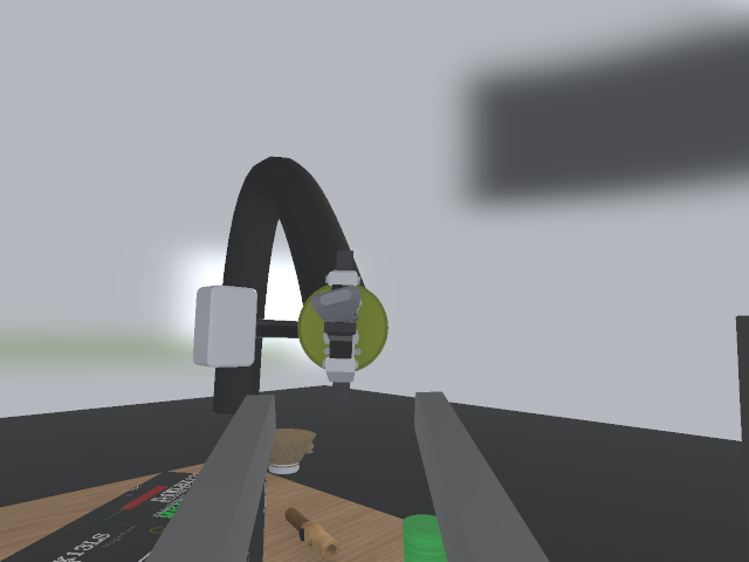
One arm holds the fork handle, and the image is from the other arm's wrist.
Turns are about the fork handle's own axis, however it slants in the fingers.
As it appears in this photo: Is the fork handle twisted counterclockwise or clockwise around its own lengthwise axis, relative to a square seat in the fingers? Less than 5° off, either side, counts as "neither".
counterclockwise
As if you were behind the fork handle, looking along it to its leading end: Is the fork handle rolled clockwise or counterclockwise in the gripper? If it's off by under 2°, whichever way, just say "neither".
clockwise
